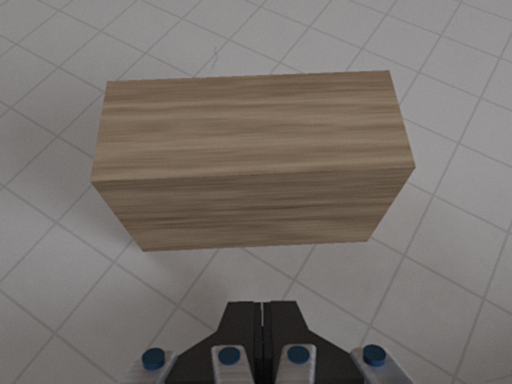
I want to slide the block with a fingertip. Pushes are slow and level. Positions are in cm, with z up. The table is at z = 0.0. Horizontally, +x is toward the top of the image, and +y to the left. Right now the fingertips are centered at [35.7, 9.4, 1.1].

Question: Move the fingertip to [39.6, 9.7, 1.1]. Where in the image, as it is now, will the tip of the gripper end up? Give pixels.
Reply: [253, 202]

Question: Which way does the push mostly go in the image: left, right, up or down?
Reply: up

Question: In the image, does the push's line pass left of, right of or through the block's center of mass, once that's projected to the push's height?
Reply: Through it

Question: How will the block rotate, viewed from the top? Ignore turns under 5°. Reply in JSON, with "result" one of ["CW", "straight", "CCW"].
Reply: {"result": "straight"}
